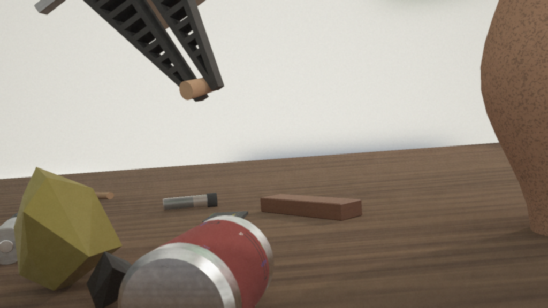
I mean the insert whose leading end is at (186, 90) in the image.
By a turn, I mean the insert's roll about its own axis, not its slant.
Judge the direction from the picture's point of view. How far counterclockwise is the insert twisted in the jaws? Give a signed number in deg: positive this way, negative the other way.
-18

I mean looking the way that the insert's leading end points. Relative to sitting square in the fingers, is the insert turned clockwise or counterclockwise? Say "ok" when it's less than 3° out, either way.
Counterclockwise

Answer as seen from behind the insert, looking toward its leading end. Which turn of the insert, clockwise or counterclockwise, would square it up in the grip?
Clockwise
